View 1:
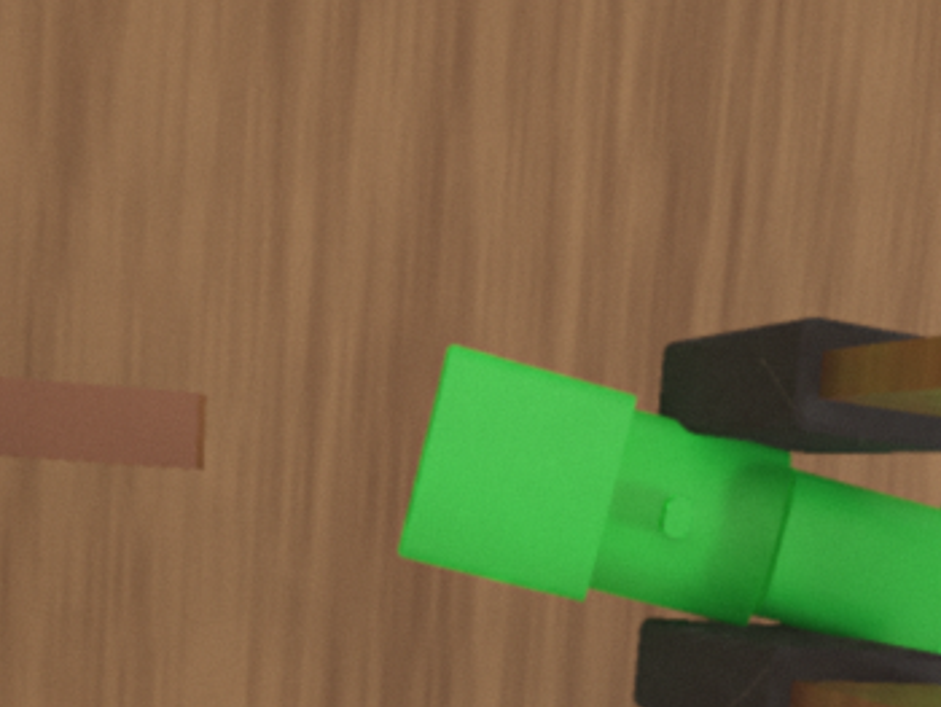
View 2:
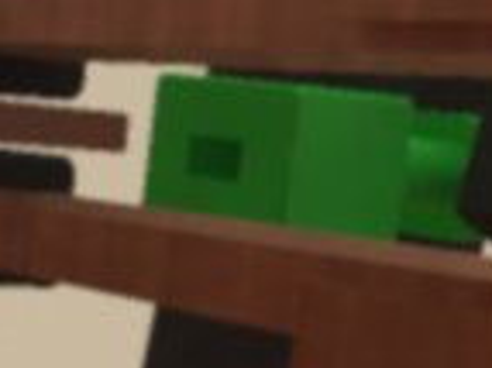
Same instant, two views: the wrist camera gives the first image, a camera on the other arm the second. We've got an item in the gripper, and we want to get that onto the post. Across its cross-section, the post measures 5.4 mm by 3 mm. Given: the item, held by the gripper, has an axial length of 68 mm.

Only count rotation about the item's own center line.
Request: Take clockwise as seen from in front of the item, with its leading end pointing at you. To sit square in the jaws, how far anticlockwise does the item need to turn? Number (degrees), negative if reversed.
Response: 2

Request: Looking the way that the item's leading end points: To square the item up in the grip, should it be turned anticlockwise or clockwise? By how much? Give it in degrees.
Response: Clockwise, 2°

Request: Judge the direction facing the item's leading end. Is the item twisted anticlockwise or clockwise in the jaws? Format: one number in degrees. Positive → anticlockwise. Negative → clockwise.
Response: -2

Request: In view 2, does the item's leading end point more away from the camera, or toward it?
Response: Toward
